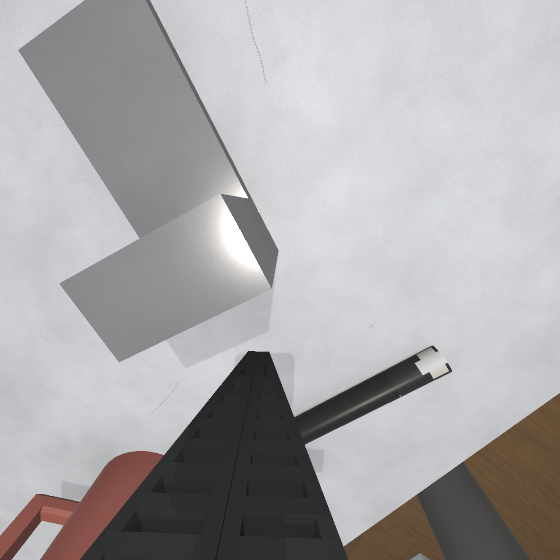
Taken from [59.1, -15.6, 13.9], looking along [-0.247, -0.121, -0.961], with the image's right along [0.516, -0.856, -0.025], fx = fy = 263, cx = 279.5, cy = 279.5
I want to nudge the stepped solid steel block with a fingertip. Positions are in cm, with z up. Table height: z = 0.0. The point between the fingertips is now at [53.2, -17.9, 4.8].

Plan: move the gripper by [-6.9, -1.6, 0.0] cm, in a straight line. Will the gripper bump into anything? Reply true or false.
false

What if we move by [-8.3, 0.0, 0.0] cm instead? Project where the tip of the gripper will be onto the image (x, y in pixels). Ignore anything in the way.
[173, 496]
